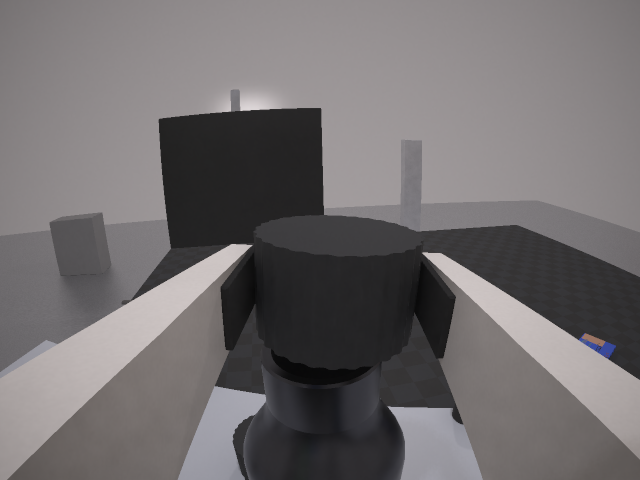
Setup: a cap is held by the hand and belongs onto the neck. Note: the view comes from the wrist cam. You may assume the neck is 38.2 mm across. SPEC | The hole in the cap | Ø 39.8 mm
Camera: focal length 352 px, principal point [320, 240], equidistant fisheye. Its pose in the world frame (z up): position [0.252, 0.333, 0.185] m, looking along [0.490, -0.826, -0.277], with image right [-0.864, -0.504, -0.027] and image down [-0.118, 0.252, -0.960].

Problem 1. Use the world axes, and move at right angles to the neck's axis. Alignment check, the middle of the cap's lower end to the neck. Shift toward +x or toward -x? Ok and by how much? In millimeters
5.7 mm +x
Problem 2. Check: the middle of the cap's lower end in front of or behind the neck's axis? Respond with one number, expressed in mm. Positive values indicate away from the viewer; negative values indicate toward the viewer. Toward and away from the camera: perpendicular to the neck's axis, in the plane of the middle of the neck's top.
-4.8
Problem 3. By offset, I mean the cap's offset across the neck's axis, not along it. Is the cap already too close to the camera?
Yes
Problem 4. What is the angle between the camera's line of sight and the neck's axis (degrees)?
56
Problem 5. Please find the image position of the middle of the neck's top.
[321, 347]
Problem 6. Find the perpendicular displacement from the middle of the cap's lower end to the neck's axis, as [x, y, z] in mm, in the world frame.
[5.7, -2.2, 0.0]
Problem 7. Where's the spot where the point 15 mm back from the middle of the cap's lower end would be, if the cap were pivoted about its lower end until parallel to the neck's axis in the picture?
[333, 276]
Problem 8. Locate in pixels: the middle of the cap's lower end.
[333, 325]
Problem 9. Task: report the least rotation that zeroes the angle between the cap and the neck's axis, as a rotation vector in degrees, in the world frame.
[-3, 3, 0]
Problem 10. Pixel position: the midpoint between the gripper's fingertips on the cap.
[336, 272]
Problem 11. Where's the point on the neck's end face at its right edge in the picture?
[379, 345]
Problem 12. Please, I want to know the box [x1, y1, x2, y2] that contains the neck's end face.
[262, 319, 380, 384]
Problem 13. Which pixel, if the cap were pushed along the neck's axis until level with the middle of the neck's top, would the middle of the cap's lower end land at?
[334, 356]
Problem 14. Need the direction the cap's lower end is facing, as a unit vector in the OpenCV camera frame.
[-0.04, 0.97, 0.26]
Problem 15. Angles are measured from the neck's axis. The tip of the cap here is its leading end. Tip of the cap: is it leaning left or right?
Left.
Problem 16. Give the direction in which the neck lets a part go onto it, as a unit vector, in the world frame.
[0.00, 0.00, -1.00]
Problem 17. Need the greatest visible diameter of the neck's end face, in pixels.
118
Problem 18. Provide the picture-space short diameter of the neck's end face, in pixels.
65
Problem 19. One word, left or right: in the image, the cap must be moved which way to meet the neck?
left
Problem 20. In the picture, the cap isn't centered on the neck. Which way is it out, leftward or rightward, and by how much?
Rightward, 3.9 mm
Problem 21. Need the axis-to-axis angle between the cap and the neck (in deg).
4
